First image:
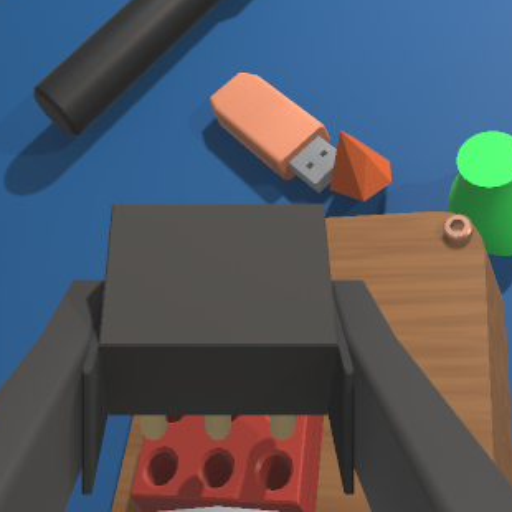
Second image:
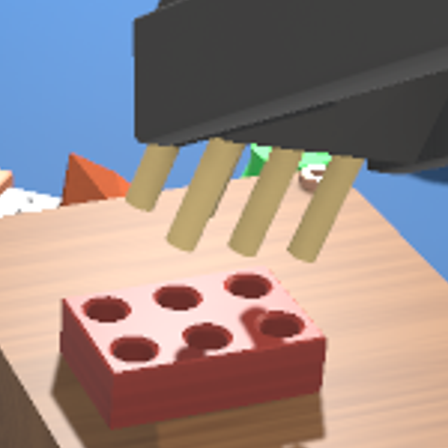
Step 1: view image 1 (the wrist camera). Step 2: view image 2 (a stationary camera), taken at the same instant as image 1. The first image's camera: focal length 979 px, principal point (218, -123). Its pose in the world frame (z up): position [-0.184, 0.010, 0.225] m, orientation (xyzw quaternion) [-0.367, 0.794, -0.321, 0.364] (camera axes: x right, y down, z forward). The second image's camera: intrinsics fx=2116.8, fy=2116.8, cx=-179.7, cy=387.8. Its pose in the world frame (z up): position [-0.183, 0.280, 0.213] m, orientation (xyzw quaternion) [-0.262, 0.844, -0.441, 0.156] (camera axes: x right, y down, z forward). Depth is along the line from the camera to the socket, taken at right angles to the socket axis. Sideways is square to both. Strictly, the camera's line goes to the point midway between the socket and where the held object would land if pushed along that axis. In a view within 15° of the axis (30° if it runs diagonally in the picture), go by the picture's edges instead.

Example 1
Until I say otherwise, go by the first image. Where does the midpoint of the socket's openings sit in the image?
(221, 436)

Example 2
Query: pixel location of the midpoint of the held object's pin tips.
(218, 393)

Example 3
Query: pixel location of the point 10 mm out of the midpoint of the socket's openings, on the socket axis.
(203, 412)

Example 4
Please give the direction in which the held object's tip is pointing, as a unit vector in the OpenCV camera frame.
[0.00, 0.79, 0.62]

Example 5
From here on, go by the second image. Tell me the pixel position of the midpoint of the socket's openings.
(192, 316)

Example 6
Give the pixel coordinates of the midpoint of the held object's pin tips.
(220, 229)

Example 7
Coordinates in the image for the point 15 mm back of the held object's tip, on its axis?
(260, 143)

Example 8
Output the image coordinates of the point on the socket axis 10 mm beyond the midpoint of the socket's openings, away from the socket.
(196, 261)

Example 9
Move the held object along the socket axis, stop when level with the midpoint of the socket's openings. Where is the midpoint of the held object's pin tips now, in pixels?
(213, 307)

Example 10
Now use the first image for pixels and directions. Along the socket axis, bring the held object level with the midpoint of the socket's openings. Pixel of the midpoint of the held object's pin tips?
(242, 429)

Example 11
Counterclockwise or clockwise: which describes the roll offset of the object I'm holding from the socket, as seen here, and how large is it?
Counterclockwise, 10°.

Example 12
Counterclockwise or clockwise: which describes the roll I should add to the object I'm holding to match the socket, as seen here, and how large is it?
Clockwise, 10°.

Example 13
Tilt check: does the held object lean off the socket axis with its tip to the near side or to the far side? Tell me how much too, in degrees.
Far side, 15°

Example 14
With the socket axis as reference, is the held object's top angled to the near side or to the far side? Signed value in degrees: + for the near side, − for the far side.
15

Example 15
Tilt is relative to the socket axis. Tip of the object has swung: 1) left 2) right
1

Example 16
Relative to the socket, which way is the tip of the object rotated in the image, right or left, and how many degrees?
Left, 14 degrees

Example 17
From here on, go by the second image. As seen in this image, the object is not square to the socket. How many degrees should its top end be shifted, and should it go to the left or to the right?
18 degrees, to the left

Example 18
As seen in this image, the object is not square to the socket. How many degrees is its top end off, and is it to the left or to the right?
18 degrees, to the right
